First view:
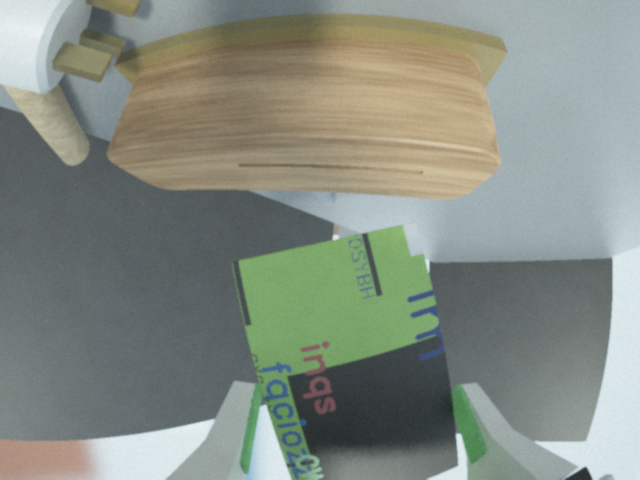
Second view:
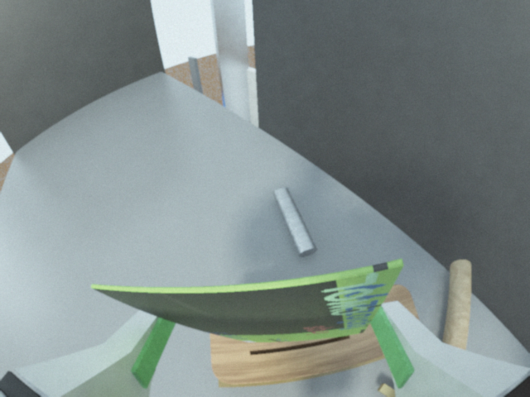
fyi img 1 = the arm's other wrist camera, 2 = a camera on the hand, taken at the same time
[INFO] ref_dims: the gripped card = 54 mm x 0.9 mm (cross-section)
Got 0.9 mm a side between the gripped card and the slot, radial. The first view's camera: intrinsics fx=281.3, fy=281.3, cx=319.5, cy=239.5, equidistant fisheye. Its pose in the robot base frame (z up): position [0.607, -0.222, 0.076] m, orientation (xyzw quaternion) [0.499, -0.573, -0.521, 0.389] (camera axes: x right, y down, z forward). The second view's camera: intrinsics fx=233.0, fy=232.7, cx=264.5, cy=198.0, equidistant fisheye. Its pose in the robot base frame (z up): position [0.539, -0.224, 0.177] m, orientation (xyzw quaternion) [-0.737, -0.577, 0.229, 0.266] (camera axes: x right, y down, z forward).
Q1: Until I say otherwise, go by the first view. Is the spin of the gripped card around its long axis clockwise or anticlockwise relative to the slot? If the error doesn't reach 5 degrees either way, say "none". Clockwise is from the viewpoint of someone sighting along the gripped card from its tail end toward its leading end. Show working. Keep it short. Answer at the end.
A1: Across its leading end, its midline runs from [236, 261] to [410, 222]
Matched to the slot, that would run from [240, 262] to [413, 220]
So it's rolled about 7° clockwise
Answer: Clockwise

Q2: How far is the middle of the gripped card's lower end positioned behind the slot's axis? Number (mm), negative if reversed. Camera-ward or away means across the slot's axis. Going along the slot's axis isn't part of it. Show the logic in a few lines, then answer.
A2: Leading end at [326, 241], slot at [328, 166]
Gap along the axis ≈ 21.7 mm
Pushed straight in, it lands at [331, 169]
Its miss has a component of 2.3 px away from the viewer
Scale that way ≈ 1.36 px/mm
Offset = 2.3 / 1.36 = 1.7 mm
Answer: 1.7

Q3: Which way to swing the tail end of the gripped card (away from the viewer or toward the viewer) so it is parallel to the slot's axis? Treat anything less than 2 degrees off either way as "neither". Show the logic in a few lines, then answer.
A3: If it were straight, the gripped card would be seen about 81° from end-on
It's seen about 81° from end-on
Its tail end leans 81 - 81 = 0°
Answer: neither

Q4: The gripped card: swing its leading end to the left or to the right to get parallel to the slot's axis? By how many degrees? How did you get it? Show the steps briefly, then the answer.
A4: Leading end at [326, 241]
50 mm back along its center line: [365, 409]
If it were straight, that would be at [313, 412]
The difference has a component of 51.6 px to the right
At about 3.48 px/mm, that's 51.6 / 3.48 = 14.8 mm
Its tail end leans asin(14.8 / 50) = 17° that way, so its leading end points to the left
Answer: Right, 17 degrees
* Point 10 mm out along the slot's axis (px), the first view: [325, 199]
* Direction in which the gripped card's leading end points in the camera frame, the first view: [-0.22, -0.96, 0.16]
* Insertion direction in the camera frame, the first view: [0.07, -0.99, 0.15]
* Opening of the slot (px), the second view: [301, 346]
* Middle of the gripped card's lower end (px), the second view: [304, 339]
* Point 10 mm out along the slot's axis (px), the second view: [303, 345]
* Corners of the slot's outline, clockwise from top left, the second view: [249, 350], [349, 334], [350, 338], [250, 355]
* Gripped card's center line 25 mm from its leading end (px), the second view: [292, 335]
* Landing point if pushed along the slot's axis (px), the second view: [299, 343]

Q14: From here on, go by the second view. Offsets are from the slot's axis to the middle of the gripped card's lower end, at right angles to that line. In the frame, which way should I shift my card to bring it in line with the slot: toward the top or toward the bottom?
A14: bottom

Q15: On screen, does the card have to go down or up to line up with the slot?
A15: Down
